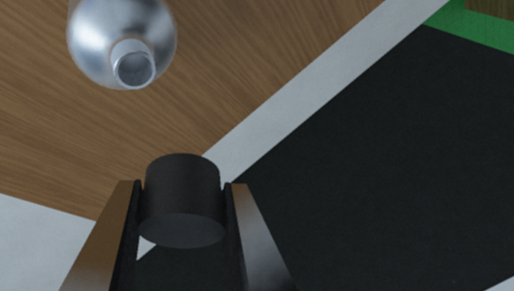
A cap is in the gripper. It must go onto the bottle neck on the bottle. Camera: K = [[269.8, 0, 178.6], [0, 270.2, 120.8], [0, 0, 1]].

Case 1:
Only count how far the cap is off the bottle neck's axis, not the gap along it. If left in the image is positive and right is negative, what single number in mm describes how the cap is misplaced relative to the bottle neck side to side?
-2.8 mm

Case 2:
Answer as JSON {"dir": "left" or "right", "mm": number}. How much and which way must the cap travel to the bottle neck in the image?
{"dir": "left", "mm": 2.8}

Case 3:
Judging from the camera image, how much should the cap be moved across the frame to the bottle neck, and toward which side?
2.8 mm toward the left

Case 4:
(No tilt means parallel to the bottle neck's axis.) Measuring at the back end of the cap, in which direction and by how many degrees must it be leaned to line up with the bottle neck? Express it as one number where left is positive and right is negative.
-19°

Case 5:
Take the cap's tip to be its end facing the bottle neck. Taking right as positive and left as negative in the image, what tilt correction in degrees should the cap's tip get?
-19°

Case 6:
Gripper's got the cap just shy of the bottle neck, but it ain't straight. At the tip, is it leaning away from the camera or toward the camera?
Toward

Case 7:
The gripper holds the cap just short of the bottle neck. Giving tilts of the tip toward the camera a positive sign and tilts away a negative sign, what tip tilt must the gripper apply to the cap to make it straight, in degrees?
-4°

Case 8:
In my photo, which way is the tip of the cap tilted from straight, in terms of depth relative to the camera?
Toward the camera

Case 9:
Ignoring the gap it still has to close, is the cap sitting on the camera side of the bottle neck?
No

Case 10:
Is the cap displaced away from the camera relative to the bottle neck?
Yes
